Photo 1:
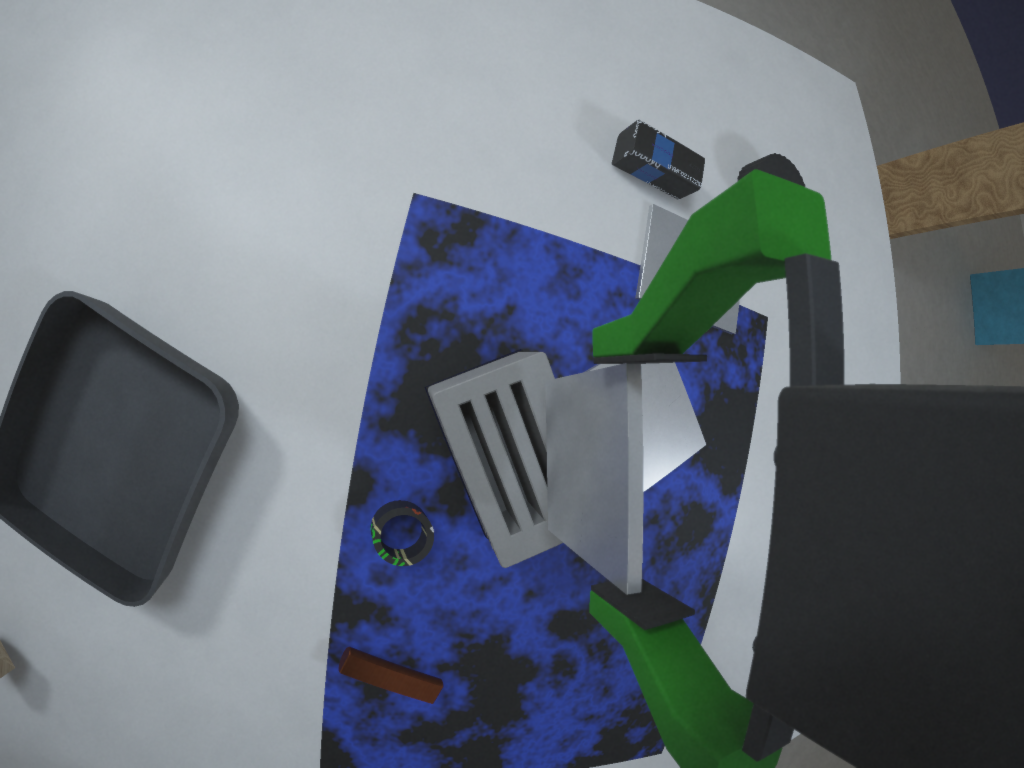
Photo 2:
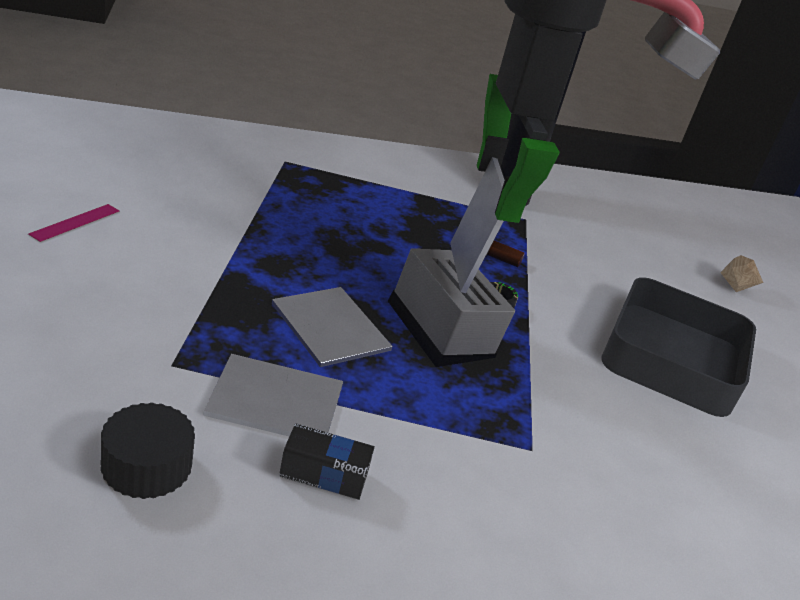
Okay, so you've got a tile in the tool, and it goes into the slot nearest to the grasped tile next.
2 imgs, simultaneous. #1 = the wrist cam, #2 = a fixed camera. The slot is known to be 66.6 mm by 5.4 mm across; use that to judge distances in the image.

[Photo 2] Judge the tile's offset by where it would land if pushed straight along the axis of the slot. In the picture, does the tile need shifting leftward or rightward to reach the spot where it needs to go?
It needs shifting rightward.
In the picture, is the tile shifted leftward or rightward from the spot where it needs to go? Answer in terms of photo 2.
It's shifted leftward.
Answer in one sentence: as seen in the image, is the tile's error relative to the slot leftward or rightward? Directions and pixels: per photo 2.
Its error is leftward.
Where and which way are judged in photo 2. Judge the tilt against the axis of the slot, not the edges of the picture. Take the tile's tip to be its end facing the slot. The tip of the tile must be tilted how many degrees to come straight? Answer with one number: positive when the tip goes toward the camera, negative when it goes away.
+6°
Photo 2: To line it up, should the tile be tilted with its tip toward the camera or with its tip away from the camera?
Tilt it 6° with its tip toward the camera.
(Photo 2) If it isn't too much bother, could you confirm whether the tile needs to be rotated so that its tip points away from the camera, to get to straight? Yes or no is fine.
No
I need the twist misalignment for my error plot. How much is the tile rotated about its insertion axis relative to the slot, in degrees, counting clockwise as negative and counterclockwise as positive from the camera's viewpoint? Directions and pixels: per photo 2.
-21°
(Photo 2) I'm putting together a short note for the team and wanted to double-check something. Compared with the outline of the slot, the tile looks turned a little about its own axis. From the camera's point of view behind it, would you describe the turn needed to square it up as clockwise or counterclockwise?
Counterclockwise
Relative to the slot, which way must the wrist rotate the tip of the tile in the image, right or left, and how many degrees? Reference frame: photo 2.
Right, 3 degrees
